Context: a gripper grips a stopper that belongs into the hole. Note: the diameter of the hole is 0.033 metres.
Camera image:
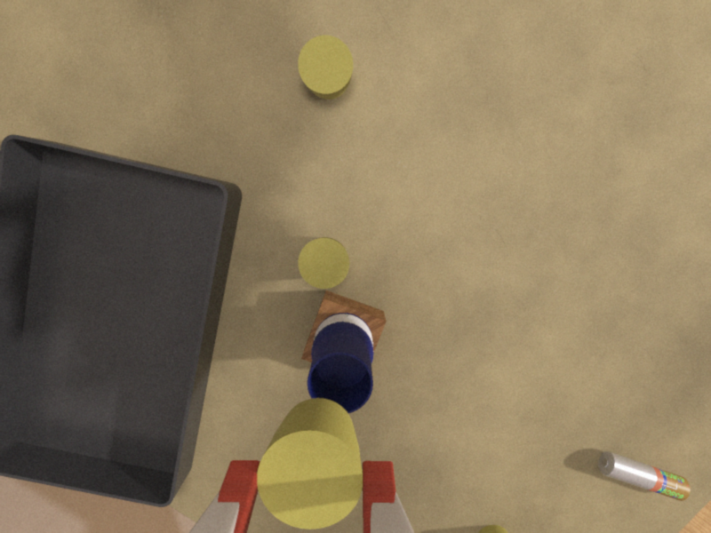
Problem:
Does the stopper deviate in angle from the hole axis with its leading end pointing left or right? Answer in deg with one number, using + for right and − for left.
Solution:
0

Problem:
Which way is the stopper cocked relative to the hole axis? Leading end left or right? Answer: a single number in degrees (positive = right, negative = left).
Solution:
0

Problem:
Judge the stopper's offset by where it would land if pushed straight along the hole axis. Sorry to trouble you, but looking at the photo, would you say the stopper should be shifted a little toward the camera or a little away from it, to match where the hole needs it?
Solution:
away

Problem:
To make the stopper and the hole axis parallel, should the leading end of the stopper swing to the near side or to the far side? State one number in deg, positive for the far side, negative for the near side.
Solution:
-2

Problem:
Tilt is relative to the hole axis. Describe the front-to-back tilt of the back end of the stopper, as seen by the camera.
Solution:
Leaning toward the camera

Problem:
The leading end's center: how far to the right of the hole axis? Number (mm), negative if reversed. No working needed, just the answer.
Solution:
-7.5

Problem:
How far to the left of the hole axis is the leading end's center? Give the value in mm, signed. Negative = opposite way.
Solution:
7.5
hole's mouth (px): (340, 384)
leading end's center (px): (318, 432)
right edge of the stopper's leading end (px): (353, 436)
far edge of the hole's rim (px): (336, 412)
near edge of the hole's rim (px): (343, 354)
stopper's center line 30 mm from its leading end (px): (310, 478)
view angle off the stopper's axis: 28°
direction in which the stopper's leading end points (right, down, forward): [0.00, -0.12, 0.99]
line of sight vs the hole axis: 24°
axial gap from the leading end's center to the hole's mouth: 60.4 mm
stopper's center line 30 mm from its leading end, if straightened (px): (310, 481)
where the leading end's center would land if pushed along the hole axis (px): (327, 371)
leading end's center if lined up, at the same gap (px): (335, 448)
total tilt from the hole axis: 2°
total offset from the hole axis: 9.7 mm
